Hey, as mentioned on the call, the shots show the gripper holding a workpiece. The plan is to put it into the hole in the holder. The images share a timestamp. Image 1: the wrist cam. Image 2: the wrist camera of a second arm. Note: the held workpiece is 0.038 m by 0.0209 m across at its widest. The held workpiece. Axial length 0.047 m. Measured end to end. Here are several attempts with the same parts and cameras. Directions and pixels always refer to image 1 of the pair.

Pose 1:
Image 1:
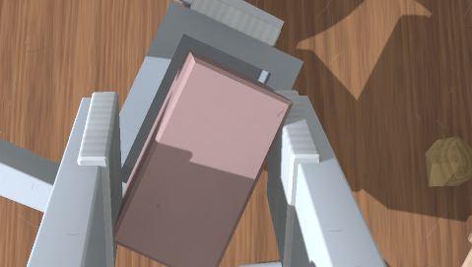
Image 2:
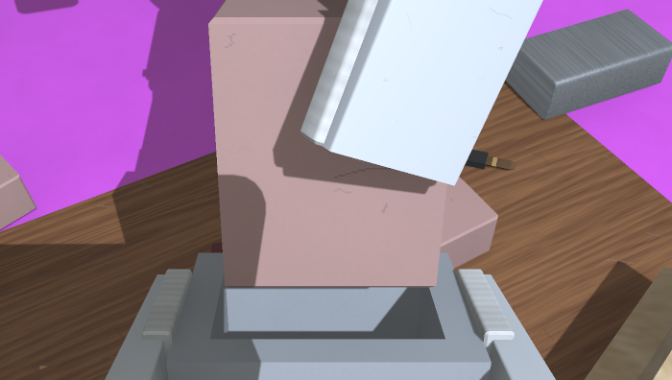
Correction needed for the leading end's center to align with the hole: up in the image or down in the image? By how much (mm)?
Up, 0.4 mm
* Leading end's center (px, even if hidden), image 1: (194, 133)

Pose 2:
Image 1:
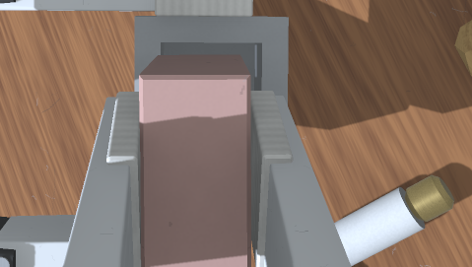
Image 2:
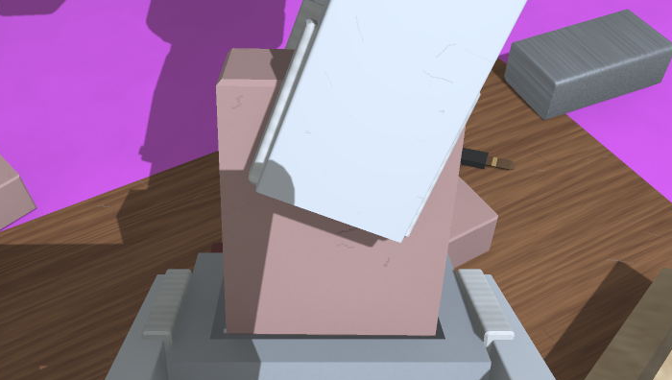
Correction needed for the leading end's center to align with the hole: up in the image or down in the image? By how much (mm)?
Up, 0.4 mm
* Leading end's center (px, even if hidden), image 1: (199, 128)

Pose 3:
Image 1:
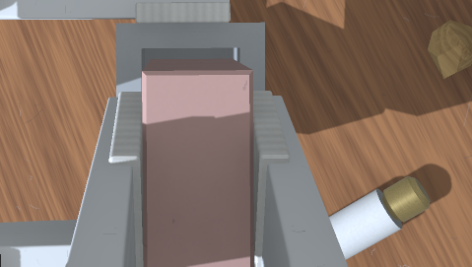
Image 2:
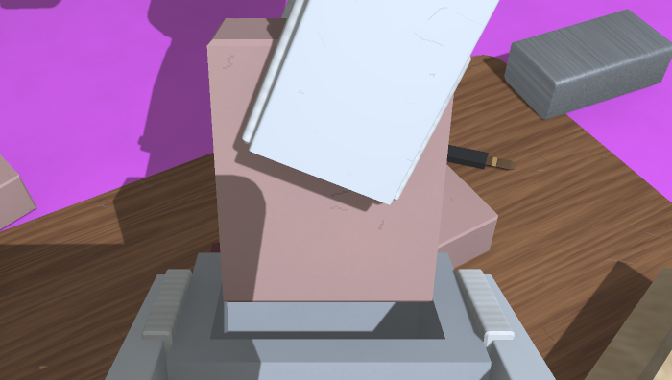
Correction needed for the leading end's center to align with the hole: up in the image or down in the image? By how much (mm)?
0.0 mm
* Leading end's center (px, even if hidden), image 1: (191, 133)

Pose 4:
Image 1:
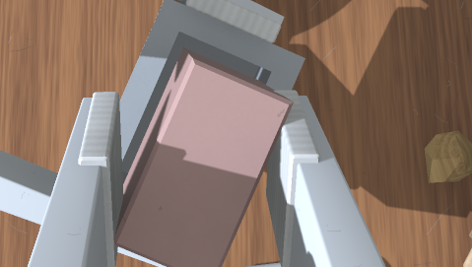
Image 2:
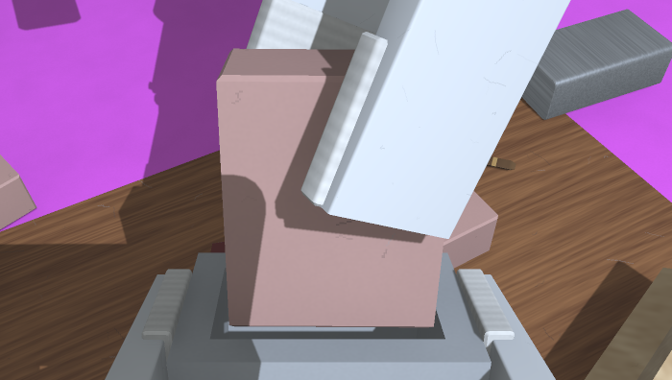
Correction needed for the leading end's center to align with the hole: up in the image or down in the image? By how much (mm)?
Up, 0.7 mm
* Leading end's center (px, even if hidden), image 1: (190, 131)

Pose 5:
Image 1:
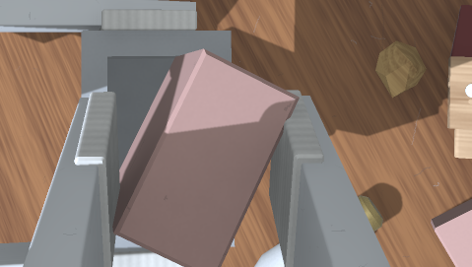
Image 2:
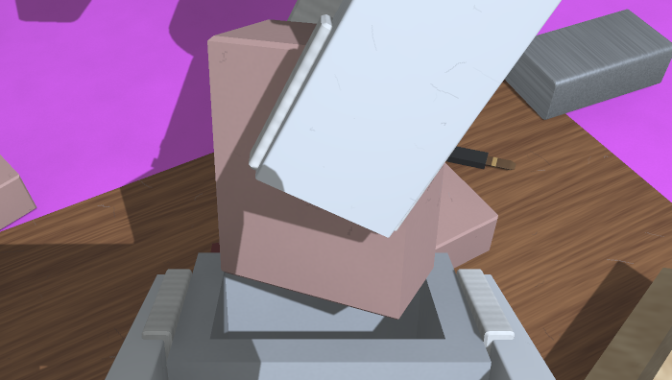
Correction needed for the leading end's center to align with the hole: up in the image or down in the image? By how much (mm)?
Up, 0.5 mm
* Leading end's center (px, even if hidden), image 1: (178, 141)
